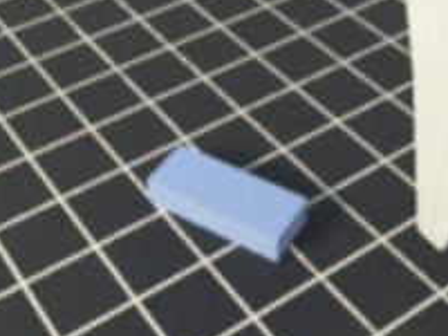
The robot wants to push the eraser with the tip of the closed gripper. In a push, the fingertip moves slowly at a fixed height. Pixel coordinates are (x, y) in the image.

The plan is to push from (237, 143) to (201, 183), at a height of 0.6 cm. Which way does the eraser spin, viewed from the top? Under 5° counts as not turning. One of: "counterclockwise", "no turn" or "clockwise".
counterclockwise
